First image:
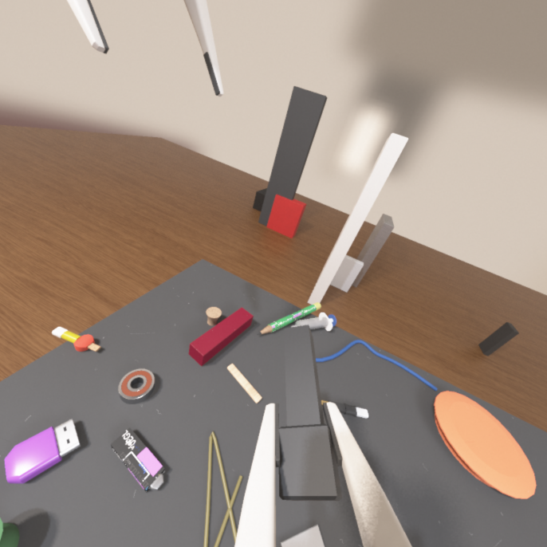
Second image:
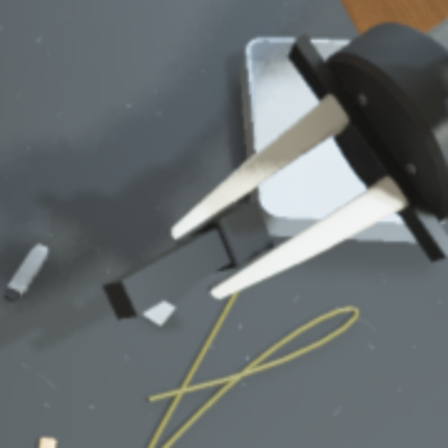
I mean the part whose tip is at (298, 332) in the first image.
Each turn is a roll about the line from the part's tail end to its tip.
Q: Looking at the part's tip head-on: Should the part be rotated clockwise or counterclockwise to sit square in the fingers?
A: Counterclockwise
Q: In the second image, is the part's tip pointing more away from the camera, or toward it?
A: Toward
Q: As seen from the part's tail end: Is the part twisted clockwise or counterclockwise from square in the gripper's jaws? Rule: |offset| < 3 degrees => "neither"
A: Counterclockwise
